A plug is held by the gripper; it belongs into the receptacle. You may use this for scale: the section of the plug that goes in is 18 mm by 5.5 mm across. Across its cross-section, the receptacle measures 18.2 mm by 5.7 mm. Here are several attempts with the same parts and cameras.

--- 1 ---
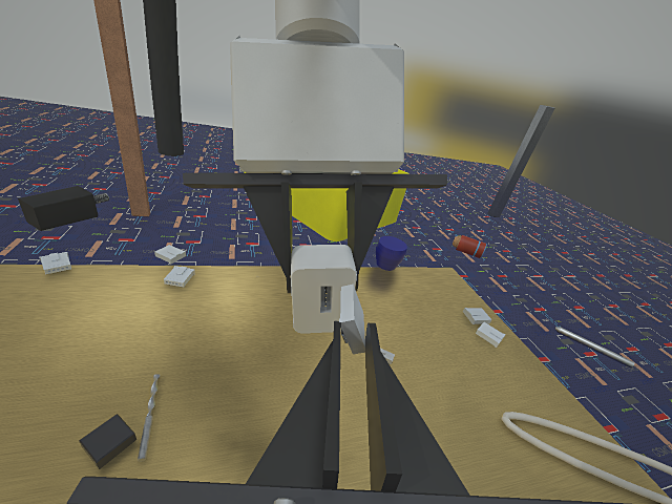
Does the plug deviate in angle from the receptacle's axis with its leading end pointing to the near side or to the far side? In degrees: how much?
Far side, 2°
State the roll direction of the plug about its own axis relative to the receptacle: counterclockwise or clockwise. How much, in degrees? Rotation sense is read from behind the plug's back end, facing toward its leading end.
Counterclockwise, 20°
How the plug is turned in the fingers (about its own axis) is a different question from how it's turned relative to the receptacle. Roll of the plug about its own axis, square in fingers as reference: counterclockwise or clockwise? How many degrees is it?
Counterclockwise, 20°
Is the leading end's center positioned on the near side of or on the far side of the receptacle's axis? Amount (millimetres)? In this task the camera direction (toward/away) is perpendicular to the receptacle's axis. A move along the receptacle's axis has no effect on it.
Near side, 9.1 mm
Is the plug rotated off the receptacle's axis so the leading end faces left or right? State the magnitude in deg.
Right, 7°
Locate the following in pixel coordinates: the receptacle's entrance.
[326, 299]
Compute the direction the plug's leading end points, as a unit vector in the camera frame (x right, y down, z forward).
[0.03, -0.56, 0.83]
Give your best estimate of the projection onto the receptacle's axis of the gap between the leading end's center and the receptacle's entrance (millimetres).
11.8 mm

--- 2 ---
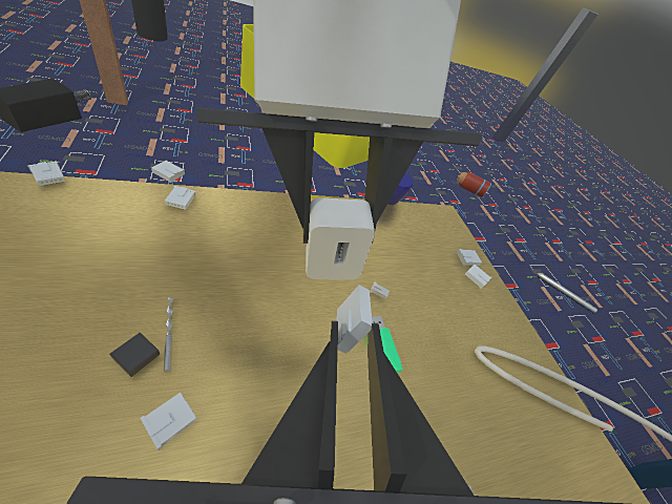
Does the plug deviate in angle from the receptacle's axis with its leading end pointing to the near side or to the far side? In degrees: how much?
Far side, 18°
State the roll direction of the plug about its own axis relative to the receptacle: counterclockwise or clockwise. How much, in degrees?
Clockwise, 25°
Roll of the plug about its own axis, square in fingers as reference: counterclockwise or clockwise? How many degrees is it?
Clockwise, 30°
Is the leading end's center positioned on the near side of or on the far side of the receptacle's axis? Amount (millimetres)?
Near side, 2.5 mm
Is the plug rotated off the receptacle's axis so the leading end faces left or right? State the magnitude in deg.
Right, 4°
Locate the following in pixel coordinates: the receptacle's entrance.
[341, 253]
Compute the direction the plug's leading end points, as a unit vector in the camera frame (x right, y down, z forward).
[0.03, -0.56, 0.83]
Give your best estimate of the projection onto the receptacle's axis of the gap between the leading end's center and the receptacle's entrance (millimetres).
28.7 mm

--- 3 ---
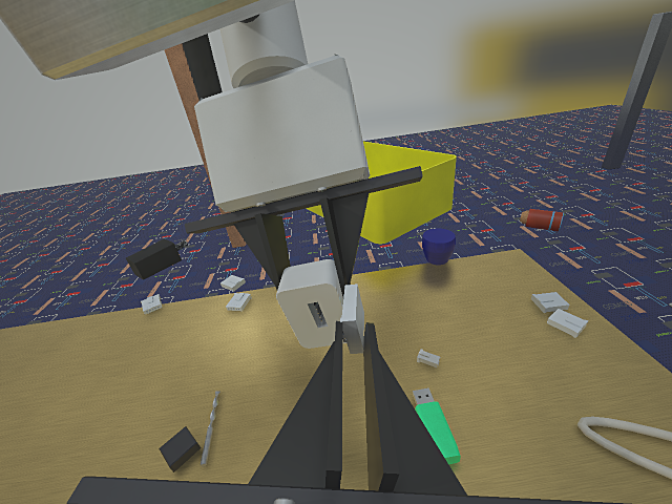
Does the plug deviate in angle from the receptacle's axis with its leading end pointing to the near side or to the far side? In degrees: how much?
Near side, 1°
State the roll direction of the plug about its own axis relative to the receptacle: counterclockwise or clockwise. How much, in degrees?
Clockwise, 3°
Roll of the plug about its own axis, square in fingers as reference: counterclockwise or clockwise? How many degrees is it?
Counterclockwise, 15°
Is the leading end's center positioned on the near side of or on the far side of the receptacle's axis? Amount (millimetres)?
Near side, 22.0 mm
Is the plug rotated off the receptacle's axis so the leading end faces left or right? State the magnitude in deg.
Right, 3°
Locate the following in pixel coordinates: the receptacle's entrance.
[317, 315]
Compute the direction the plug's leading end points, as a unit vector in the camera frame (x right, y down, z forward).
[0.09, -0.57, 0.82]
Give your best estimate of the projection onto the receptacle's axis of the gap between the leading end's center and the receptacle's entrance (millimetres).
9.4 mm
